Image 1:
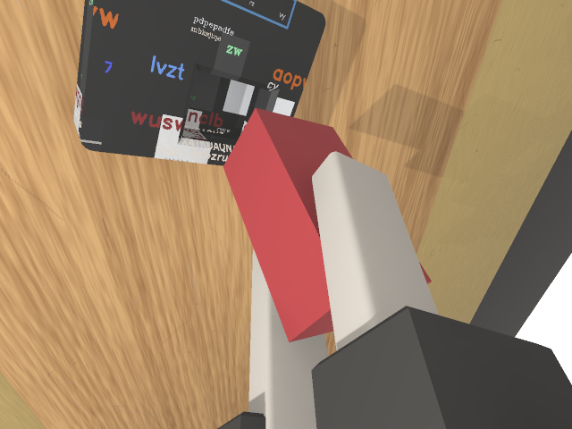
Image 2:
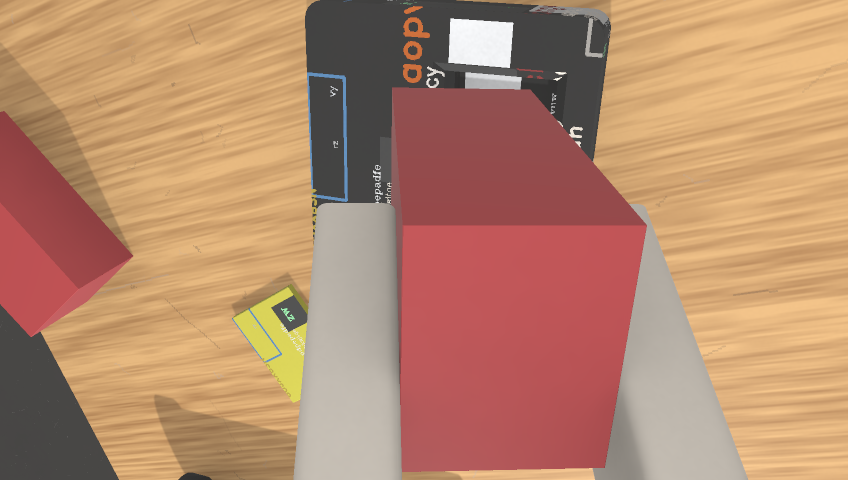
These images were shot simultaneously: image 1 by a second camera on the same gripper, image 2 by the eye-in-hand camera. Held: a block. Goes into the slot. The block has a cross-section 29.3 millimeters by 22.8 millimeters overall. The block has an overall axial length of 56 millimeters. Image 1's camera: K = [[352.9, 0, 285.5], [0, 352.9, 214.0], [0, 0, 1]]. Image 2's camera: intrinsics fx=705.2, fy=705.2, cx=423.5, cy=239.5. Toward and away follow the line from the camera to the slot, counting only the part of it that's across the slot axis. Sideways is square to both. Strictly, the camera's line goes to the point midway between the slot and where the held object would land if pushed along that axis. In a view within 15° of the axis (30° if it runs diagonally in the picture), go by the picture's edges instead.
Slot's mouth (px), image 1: [230, 115]
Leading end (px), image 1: [278, 146]
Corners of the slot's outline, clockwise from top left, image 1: [199, 71], [274, 92], [255, 150], [183, 139]
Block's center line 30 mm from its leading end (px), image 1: [317, 222]
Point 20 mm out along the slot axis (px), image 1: [256, 135]
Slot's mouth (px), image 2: [492, 148]
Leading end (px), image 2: [457, 172]
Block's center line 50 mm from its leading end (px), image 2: [503, 326]
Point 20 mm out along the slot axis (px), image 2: [469, 177]
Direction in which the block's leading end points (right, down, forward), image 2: [-0.06, -0.42, 0.91]
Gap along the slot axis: 29 mm
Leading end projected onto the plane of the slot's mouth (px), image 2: [493, 132]
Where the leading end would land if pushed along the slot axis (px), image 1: [239, 116]
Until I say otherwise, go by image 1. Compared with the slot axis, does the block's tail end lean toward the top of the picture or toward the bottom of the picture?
Down
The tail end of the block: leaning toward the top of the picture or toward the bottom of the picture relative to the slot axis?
Down
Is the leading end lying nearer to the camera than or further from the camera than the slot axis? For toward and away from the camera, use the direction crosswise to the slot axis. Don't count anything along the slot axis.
Further
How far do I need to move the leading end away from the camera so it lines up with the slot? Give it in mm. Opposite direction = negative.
-3
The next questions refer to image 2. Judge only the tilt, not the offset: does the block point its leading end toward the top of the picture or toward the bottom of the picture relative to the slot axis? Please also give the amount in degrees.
Up, 1 degree
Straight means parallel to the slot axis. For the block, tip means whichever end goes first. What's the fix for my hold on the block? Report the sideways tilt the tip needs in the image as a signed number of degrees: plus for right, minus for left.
21°
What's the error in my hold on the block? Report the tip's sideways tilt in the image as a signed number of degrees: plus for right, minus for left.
-21°
